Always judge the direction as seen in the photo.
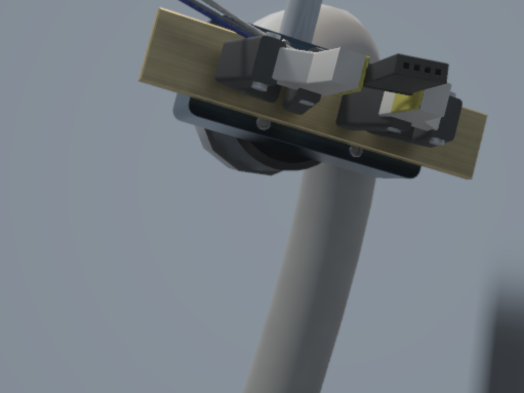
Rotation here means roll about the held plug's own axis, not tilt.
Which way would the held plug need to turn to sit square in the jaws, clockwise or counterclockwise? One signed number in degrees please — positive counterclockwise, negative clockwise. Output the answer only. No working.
-7
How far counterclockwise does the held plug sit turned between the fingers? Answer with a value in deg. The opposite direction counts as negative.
+7
